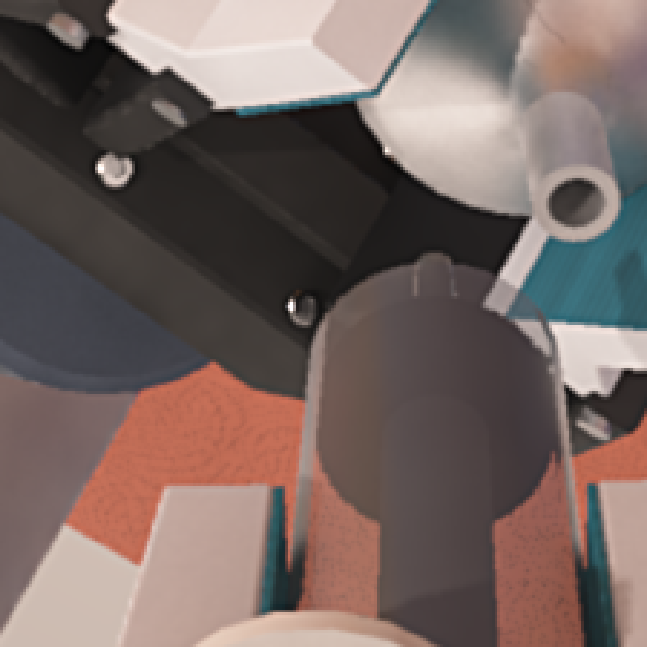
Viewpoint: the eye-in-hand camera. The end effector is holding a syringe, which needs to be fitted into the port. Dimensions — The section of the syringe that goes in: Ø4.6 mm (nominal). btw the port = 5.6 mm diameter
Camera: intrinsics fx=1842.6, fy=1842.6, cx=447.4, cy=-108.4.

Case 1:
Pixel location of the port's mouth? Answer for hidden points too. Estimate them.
[576, 203]
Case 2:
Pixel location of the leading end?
[434, 268]
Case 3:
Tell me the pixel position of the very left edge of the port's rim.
[547, 207]
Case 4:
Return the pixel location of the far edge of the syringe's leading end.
[436, 284]
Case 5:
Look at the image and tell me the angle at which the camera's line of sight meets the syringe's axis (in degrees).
32°
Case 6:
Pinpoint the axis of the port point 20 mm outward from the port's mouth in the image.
[601, 327]
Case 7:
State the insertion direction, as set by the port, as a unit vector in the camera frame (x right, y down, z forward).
[-0.04, -0.38, 0.92]
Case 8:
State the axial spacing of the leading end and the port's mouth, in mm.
1 mm
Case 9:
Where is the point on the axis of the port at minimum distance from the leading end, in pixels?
[577, 211]
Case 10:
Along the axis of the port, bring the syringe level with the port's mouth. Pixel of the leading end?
[433, 260]
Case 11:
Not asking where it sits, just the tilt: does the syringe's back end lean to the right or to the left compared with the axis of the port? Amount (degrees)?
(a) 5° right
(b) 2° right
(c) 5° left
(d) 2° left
d
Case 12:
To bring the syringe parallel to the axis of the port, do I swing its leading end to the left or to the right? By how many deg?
left, 2°
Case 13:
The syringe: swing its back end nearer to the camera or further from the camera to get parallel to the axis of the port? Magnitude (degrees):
further, 2°
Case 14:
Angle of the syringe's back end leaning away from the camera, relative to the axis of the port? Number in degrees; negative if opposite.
-2
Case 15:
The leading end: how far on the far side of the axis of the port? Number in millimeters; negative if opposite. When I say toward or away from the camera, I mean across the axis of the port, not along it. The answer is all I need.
4
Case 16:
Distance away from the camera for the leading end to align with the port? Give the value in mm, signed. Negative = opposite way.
-4
